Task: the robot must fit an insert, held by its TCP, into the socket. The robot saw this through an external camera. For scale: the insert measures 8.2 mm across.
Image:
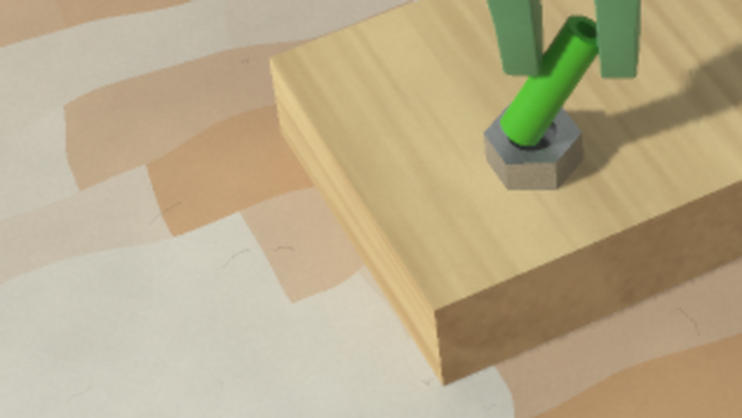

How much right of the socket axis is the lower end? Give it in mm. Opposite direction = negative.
-2.2

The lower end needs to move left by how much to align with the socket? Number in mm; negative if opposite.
-2.2

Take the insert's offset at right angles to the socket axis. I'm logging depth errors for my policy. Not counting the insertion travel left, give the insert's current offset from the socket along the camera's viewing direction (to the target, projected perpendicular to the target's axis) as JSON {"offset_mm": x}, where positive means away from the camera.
{"offset_mm": -2.0}

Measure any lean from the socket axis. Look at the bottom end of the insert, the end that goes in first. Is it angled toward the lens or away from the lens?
toward

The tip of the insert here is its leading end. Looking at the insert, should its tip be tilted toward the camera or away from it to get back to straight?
away

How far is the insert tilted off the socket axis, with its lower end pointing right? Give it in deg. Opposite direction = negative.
-30.9

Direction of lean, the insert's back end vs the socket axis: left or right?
Right

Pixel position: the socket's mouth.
(532, 132)

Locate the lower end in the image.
(520, 129)

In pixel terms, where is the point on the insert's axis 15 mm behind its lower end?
(557, 73)

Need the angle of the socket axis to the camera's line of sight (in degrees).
44.7 deg

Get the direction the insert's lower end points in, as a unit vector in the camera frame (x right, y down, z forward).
[-0.47, 0.72, 0.51]

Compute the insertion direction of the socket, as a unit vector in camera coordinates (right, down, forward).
[0.04, 0.76, 0.65]

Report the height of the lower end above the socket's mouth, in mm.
3.1 mm

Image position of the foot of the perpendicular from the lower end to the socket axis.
(531, 120)

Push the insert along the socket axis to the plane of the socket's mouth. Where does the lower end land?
(521, 141)
